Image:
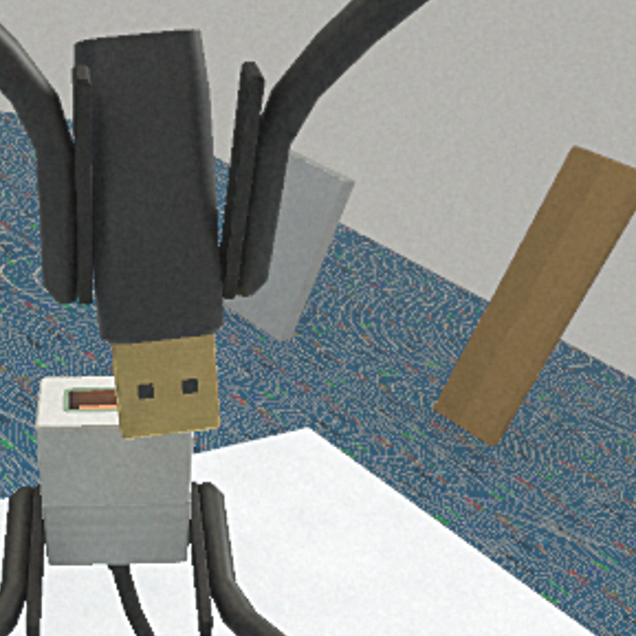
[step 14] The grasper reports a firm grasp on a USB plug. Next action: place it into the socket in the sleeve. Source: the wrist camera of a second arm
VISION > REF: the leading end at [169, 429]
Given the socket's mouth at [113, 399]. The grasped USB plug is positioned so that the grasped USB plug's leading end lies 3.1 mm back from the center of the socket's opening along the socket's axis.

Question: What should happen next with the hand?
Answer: Tilt the USB plug's tail end 5° right and 17° toward the camera, pivoting on its leading end. Turn it 4° clockwise, as seen from its tail end. Shift the USB plug 7.2 mm left and 12.1 mm away from the camera. Then push it straight in.
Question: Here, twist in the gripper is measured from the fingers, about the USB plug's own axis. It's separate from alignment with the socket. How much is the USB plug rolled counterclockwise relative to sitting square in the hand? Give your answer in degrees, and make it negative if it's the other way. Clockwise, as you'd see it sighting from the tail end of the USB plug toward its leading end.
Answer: -1
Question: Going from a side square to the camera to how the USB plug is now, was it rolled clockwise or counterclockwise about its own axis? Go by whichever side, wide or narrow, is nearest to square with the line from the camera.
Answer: counterclockwise
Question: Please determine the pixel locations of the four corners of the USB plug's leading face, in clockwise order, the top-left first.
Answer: [119, 429], [214, 418], [220, 428], [122, 440]
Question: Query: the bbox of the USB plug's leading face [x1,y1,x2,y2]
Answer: [119, 418, 220, 440]
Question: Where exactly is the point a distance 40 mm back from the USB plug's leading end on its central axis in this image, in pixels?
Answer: [139, 76]
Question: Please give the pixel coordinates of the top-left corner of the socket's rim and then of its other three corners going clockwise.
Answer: [68, 390], [158, 388], [160, 407], [67, 410]
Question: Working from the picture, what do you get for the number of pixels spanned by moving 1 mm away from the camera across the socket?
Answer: 3.9
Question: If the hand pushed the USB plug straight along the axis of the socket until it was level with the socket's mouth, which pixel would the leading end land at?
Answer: [168, 450]
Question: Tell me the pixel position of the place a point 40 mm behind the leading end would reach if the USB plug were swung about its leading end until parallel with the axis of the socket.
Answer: [176, 81]
